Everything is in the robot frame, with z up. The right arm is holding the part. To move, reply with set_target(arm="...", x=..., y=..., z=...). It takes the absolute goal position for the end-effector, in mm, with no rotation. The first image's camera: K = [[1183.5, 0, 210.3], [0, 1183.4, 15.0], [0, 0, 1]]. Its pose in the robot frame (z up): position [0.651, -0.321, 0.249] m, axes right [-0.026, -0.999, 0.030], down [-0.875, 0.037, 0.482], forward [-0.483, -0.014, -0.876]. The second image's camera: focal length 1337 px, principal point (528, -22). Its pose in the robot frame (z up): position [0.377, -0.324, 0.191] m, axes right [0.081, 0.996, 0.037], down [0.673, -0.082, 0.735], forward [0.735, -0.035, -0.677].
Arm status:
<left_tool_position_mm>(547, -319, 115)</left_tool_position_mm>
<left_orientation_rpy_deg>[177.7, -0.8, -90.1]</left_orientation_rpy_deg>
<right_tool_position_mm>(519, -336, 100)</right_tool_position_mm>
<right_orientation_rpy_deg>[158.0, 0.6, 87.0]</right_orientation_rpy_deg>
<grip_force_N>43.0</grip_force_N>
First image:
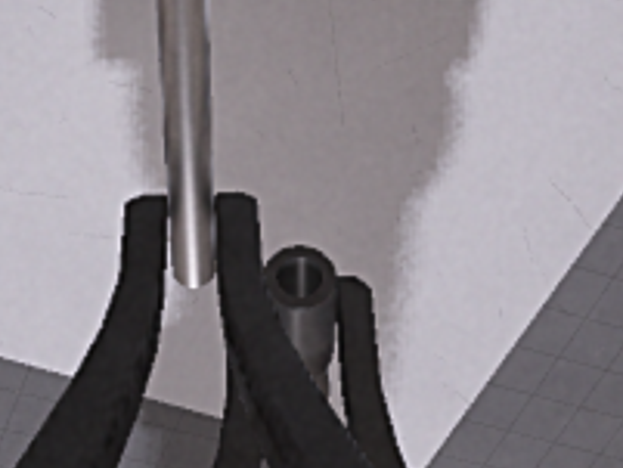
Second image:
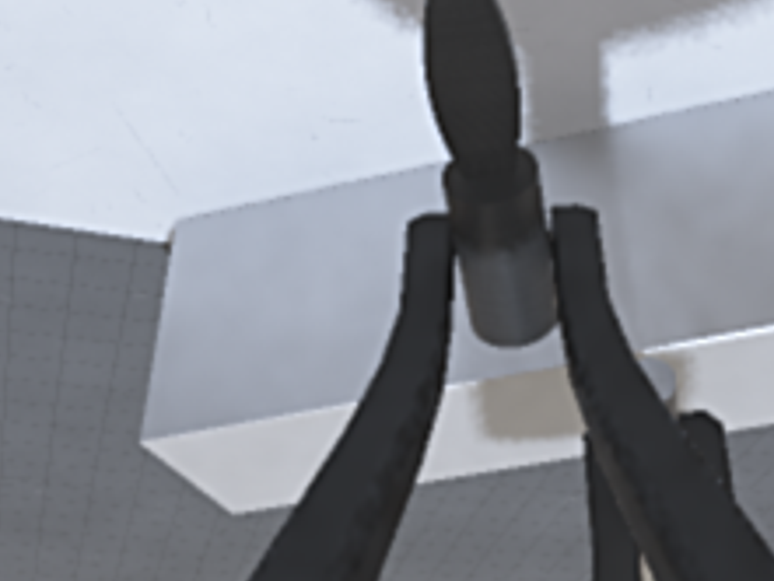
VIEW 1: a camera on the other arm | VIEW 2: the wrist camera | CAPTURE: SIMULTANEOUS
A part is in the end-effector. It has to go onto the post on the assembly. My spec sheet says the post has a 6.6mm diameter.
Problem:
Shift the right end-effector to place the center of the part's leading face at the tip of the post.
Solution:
set_target(arm="right", x=526, y=-320, z=106)
